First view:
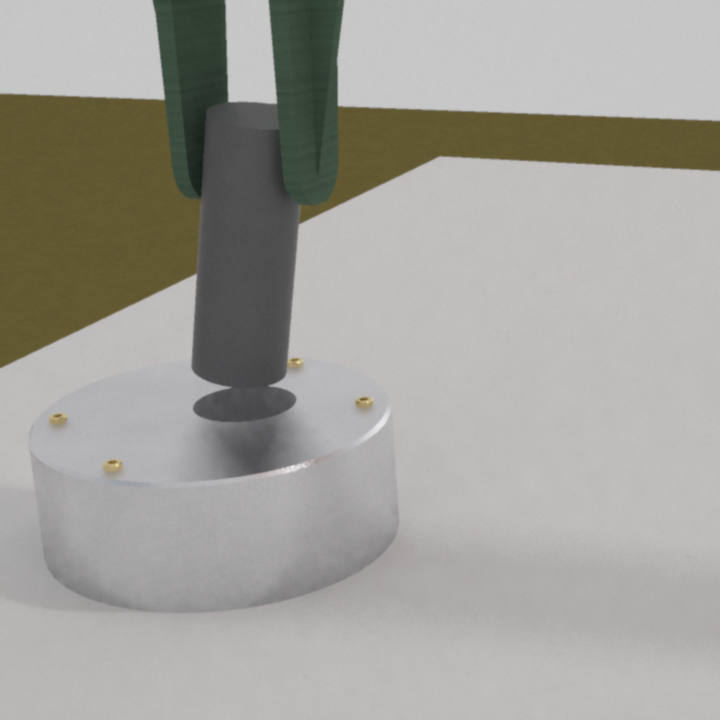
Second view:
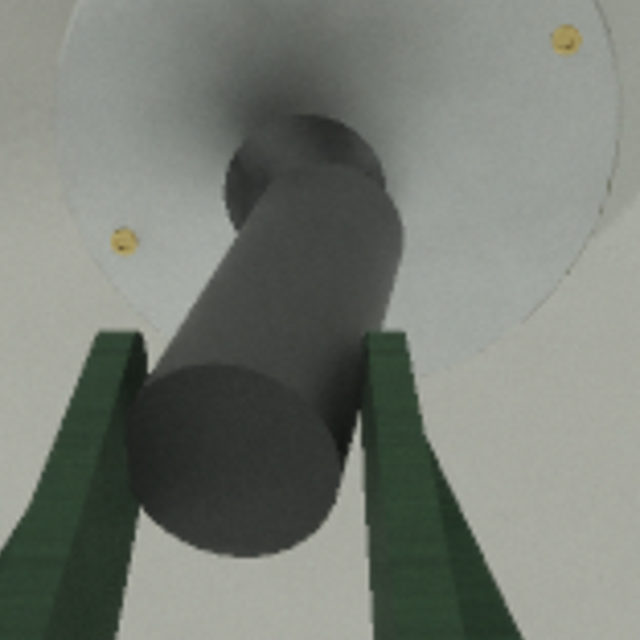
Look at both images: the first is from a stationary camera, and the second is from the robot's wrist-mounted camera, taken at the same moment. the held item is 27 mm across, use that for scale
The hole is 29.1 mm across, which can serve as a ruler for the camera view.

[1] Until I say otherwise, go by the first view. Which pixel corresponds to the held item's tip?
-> (239, 368)
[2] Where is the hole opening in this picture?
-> (244, 403)
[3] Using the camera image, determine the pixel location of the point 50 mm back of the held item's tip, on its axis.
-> (251, 199)
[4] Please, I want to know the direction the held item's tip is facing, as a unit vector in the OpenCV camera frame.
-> [-0.09, 0.92, 0.39]
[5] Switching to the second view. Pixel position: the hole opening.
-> (305, 194)
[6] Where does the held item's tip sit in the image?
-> (327, 236)
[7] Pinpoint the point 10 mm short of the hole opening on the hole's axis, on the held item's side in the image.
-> (305, 213)
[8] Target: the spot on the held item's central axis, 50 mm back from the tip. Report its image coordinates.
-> (268, 371)
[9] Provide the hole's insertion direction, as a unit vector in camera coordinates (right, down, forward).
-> [0.00, -0.43, 0.91]
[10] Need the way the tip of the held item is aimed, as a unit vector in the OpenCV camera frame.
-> [0.18, -0.43, 0.89]
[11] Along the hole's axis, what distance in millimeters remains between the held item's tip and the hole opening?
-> 8.3 mm
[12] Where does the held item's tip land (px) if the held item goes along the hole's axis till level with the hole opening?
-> (326, 220)
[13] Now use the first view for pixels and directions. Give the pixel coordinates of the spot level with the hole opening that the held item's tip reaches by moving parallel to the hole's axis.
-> (241, 396)
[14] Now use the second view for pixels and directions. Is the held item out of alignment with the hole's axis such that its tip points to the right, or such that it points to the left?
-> Right
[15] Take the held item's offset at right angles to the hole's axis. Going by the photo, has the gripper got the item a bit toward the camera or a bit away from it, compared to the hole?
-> A bit away from the camera, 5.0 mm.
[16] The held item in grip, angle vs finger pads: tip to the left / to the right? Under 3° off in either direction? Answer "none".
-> Right
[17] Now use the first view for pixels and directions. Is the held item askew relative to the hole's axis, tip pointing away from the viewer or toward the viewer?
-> Away
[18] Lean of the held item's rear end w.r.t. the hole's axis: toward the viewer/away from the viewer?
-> Toward
